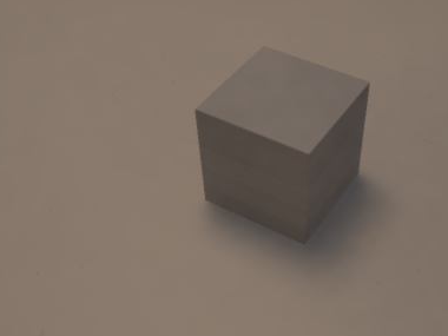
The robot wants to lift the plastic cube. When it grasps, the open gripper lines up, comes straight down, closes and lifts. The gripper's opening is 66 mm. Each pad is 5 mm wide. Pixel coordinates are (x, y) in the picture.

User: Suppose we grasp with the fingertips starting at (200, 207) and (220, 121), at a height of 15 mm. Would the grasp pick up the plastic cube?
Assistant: No
